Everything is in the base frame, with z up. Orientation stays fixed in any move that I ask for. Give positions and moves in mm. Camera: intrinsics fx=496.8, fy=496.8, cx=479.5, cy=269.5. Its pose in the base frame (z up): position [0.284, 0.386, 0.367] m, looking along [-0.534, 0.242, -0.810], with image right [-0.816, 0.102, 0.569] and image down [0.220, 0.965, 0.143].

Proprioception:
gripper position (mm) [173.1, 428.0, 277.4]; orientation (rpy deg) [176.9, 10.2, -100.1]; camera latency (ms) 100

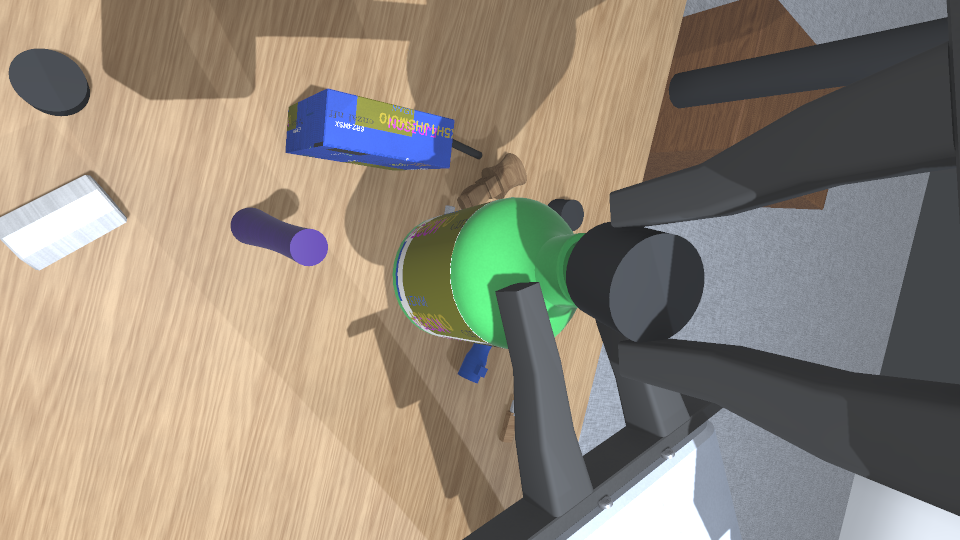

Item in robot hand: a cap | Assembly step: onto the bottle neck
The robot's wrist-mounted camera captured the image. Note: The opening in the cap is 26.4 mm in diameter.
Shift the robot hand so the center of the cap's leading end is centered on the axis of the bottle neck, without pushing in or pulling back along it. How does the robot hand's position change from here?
[-2.4, 0.2, 0.1]
